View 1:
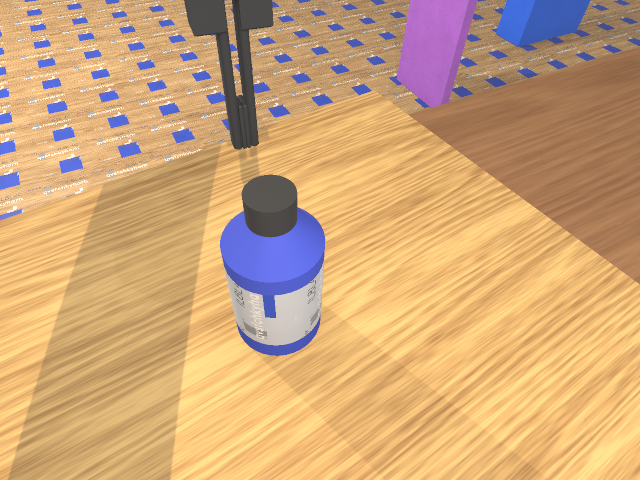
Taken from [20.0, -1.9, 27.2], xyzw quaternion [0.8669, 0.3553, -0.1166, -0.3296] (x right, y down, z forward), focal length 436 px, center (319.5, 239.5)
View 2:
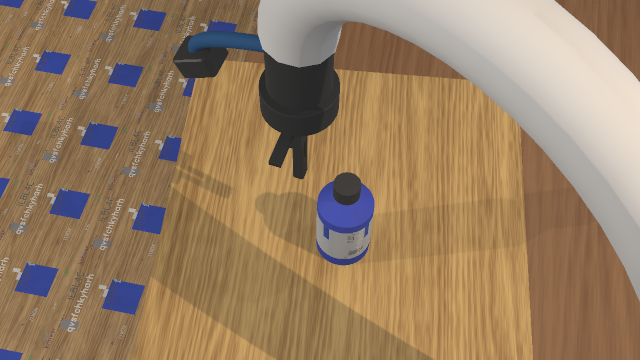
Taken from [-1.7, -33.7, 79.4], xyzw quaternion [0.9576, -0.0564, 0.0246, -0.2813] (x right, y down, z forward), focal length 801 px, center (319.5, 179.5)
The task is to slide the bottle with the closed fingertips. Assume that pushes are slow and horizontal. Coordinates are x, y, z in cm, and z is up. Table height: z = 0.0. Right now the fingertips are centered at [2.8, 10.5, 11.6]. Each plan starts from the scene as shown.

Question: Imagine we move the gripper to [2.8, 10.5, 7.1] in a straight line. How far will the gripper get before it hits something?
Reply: All the way

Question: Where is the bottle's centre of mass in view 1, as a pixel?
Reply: [275, 275]

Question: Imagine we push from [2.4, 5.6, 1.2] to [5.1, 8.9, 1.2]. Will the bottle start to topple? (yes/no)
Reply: no

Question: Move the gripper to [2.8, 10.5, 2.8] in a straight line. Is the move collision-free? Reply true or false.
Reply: true

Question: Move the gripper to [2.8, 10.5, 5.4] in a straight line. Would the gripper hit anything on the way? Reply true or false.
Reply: false
